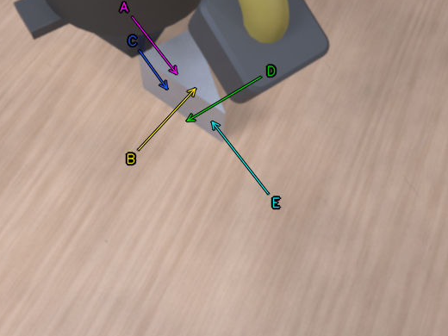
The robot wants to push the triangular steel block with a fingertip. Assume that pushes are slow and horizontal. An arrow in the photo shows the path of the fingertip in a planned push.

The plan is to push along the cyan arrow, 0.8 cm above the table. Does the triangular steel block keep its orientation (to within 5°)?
Yes
